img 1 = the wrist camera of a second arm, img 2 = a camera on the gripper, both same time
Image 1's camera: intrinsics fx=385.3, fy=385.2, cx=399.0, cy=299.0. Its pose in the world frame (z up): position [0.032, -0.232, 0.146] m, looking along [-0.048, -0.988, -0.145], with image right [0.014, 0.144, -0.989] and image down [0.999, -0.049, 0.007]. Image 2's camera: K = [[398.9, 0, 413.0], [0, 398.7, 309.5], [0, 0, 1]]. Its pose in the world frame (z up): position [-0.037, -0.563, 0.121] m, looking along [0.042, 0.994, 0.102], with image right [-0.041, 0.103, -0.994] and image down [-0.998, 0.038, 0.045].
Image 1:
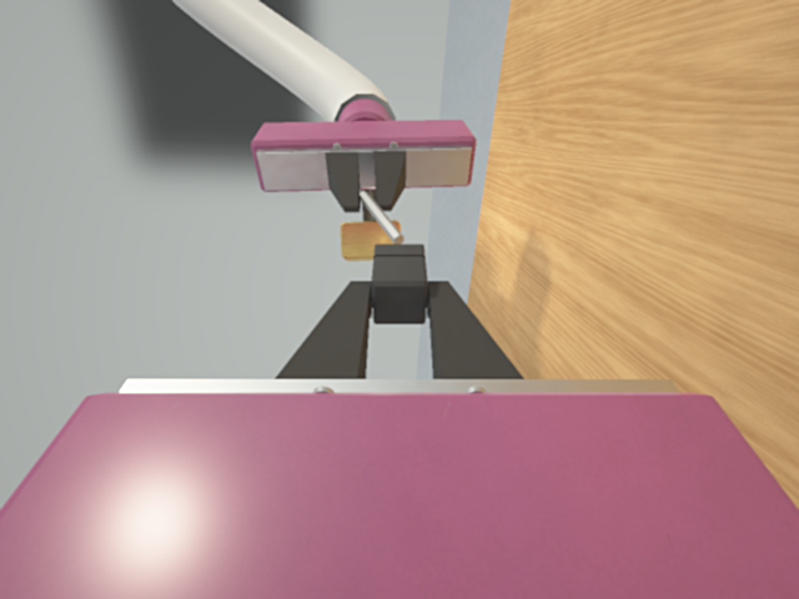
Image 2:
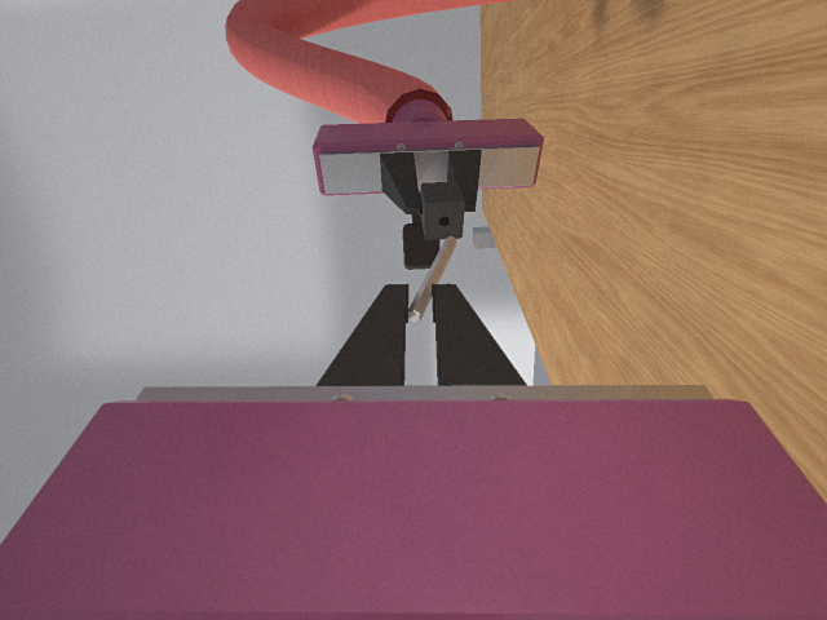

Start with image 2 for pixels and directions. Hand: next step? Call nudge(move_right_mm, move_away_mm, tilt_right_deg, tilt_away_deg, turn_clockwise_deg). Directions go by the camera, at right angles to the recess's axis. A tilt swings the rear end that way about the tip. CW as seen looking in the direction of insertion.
nudge(-0.8, 3.2, 21, 7, 1)
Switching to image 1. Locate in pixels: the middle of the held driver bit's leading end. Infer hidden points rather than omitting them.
[399, 240]
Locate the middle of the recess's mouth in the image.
[399, 265]
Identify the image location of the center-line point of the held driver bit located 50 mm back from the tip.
[364, 196]
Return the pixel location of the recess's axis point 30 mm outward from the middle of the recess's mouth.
[399, 226]
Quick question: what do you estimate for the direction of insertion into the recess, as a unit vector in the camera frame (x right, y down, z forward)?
[0.00, 0.64, -0.77]
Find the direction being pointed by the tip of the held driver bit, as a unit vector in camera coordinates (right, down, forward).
[0.37, 0.58, -0.73]
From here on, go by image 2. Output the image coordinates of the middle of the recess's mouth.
[444, 221]
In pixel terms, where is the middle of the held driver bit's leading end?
[451, 240]
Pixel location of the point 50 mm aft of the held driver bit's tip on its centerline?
[415, 313]
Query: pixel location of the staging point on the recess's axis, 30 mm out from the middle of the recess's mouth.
[453, 255]
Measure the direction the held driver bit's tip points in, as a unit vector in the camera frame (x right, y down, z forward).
[0.31, -0.60, 0.74]
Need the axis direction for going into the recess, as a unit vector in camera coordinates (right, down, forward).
[-0.07, -0.64, 0.77]
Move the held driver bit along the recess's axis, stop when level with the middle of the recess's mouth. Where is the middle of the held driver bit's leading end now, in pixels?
[444, 214]
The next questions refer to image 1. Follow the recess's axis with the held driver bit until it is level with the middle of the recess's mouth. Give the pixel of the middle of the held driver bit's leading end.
[399, 272]
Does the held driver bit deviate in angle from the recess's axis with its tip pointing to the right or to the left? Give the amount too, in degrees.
right, 22°
